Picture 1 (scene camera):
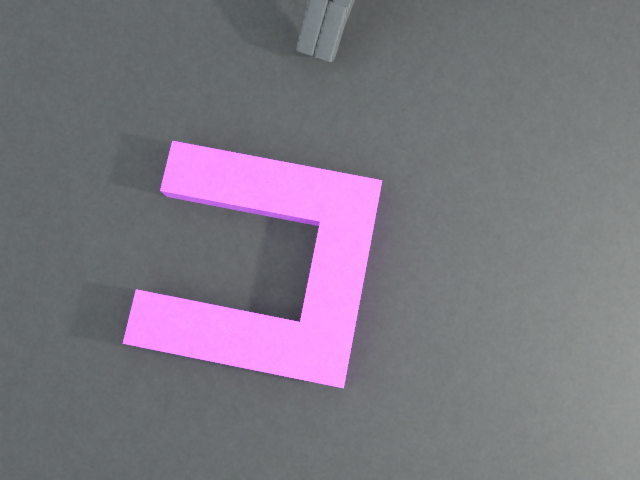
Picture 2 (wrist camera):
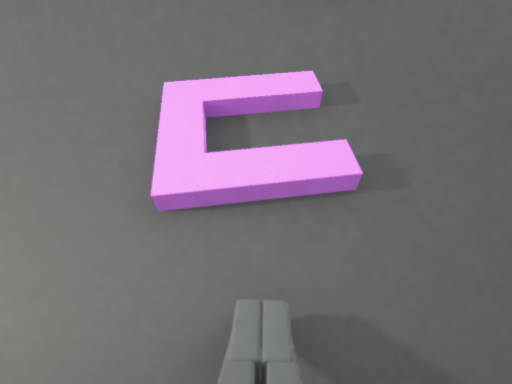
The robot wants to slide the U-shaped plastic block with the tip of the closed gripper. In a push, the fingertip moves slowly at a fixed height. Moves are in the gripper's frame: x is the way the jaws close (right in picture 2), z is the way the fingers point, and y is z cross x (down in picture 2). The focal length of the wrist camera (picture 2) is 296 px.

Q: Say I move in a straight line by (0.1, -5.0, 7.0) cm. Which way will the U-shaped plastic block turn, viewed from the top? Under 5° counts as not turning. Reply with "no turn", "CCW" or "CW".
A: CCW
